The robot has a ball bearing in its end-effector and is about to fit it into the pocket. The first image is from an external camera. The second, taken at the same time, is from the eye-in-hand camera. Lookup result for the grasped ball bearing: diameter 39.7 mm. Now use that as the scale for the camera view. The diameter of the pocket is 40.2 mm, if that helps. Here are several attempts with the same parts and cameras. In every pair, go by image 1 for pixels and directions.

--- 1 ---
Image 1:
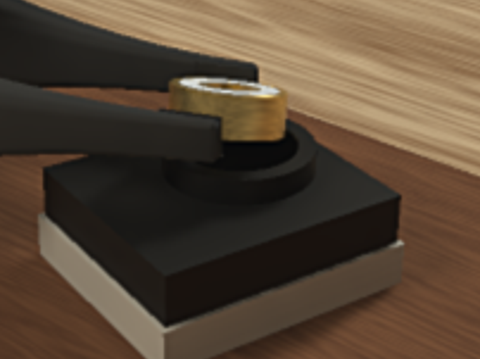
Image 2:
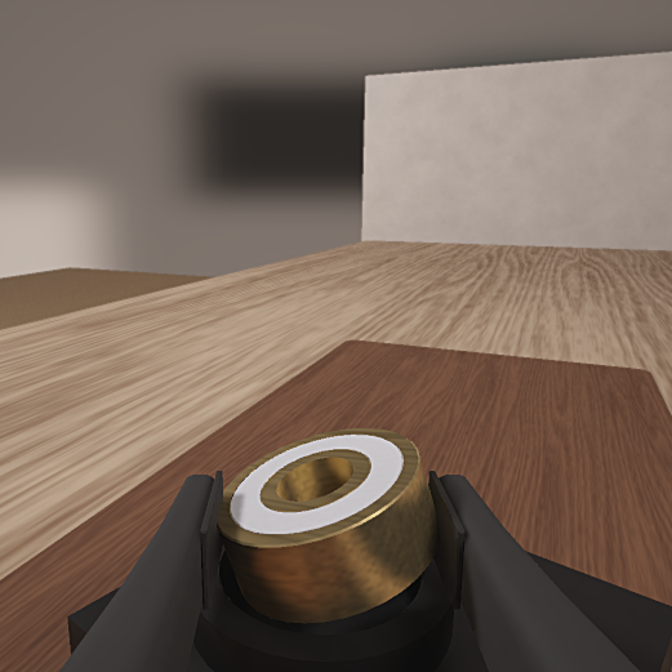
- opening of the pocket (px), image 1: [239, 143]
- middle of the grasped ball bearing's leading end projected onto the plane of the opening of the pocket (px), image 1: [225, 145]

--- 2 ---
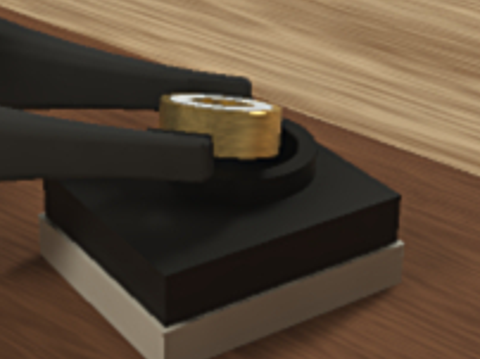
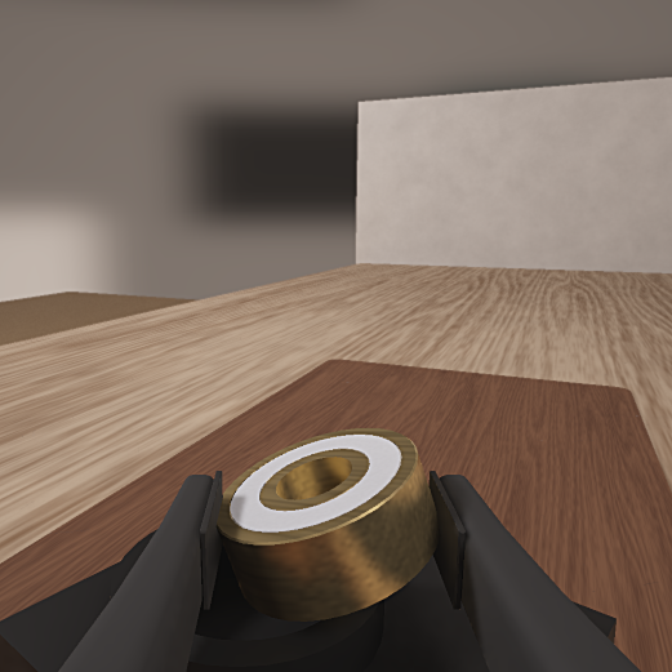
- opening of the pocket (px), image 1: [239, 143]
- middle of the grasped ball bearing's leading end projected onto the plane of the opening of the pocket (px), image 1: [217, 164]
